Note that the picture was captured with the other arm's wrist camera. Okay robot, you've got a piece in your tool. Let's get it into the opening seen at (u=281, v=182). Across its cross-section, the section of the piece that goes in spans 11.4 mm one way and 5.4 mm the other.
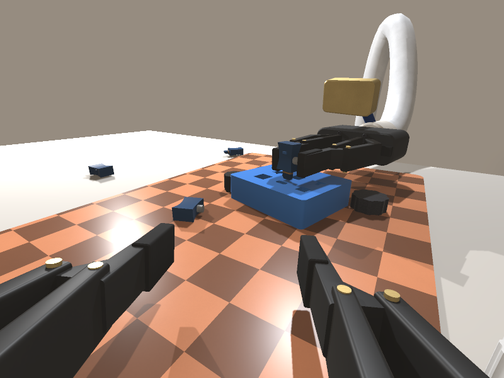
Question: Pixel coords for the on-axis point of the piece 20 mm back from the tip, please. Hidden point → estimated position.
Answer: (288, 159)
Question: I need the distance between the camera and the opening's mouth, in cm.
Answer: 24.7 cm
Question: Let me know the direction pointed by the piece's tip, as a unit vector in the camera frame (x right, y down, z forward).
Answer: [-0.01, 0.94, 0.34]
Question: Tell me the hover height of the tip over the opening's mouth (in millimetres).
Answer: 1.8 mm
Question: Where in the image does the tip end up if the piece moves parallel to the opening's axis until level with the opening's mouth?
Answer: (287, 180)
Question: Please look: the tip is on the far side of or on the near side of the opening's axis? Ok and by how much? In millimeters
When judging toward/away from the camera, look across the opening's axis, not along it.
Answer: Can't tell exactly from this view: somewhere between 4.0 mm to the far side and 18.0 mm to the far side. A closer look or another angle would help.
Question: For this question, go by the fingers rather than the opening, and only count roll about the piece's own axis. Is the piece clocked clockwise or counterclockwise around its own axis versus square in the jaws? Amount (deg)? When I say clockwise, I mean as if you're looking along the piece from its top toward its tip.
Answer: Unclear from this view: probably between 22° clockwise and 20° counterclockwise. A closer look or another angle would help.
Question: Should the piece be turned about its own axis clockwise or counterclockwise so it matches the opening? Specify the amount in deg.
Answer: Can't tell exactly from this view: somewhere between 31° clockwise and 10° counterclockwise. A closer look or another angle would help.
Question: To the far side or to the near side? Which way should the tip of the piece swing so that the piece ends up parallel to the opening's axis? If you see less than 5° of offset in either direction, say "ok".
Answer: ok
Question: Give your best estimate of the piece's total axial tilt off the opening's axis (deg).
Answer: 0°
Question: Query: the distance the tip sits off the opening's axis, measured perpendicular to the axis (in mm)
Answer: 9.0 mm
